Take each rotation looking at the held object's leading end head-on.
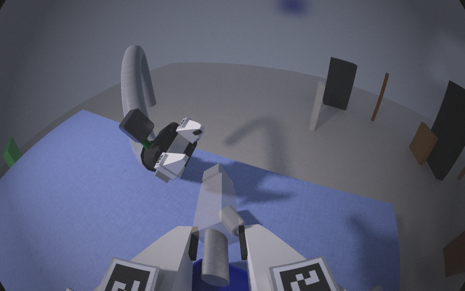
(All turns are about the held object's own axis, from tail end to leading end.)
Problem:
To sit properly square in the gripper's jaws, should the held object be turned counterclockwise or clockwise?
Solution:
counterclockwise
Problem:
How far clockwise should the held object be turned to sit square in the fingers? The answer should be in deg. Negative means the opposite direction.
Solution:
-29
